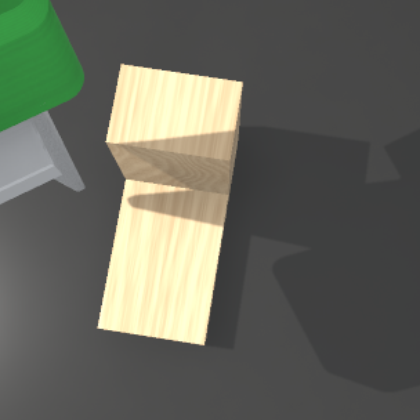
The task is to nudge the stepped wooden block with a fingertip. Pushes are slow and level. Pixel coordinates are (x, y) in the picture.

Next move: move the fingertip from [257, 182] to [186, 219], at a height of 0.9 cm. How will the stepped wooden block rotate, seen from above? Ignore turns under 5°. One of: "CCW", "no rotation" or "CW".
CW
